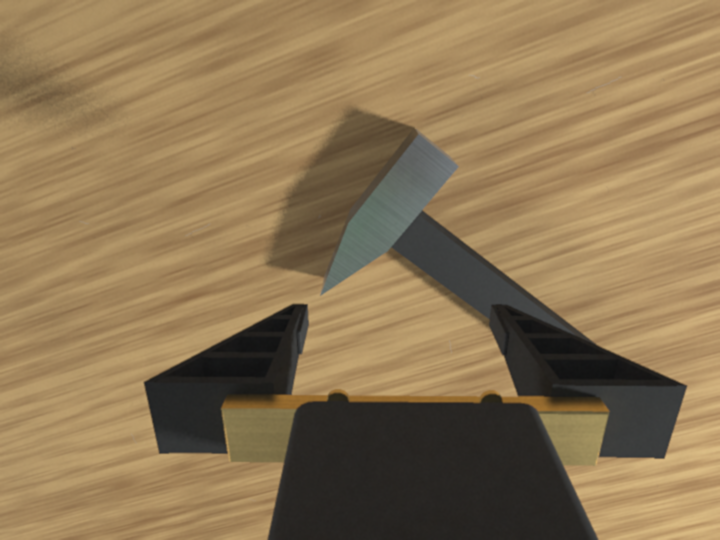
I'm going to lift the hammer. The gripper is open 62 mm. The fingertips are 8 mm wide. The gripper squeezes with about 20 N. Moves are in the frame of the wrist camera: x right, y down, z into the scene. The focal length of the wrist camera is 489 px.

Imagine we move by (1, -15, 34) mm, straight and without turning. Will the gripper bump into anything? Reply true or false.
false

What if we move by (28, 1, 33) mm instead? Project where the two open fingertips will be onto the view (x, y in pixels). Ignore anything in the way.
(385, 309) and (537, 309)

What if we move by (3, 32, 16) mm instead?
(321, 396) and (486, 397)

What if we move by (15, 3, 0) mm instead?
(352, 322) and (533, 323)

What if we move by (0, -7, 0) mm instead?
(308, 292) and (489, 293)
